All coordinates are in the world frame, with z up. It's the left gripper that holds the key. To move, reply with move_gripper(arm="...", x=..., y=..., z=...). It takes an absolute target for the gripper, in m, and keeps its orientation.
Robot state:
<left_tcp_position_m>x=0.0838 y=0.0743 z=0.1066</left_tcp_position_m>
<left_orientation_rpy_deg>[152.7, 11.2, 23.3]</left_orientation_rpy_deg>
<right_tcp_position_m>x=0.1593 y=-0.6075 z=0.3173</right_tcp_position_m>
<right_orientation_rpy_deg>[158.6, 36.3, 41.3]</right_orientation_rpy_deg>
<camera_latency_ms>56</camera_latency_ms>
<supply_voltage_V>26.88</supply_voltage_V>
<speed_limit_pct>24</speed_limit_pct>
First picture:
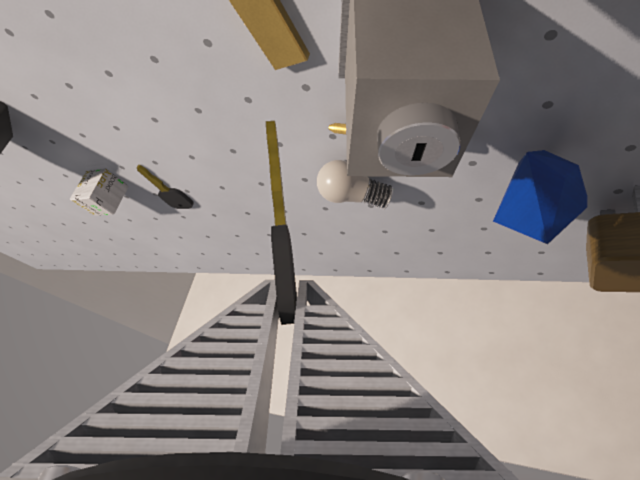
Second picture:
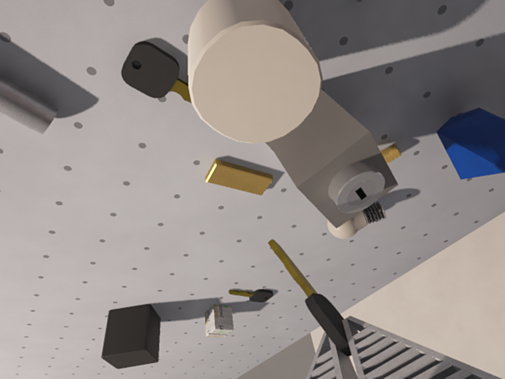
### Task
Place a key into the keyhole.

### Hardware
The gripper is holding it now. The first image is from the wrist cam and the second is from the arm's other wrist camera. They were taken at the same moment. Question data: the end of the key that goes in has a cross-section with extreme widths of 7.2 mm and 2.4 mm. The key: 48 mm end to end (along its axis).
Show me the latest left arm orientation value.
[152.7, 11.2, 23.3]
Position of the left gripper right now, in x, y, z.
x=0.0838 y=0.0743 z=0.1066
